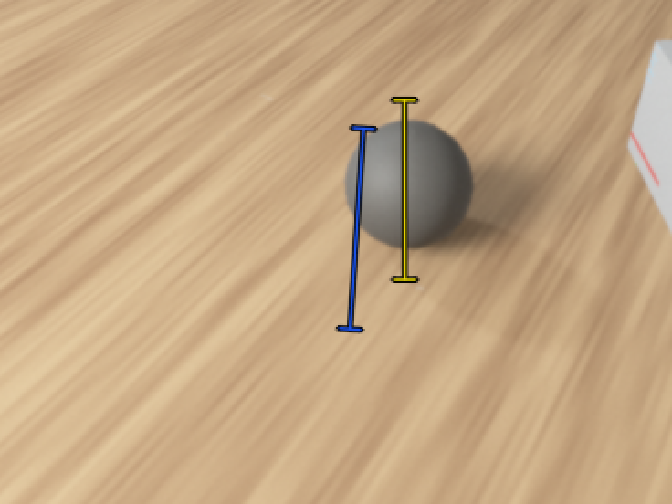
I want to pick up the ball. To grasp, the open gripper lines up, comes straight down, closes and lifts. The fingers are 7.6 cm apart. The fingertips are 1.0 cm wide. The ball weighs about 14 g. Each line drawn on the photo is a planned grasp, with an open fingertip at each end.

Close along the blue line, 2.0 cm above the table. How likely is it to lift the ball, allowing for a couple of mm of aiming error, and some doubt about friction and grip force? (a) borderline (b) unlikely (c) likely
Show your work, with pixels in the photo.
Open fingertips: [363, 128] and [349, 328]
Way in: clear.
The fingers overlap it by 1.3 cm from their tips.
They only catch its edge, so the first finger pushes it aside.
Answer: b
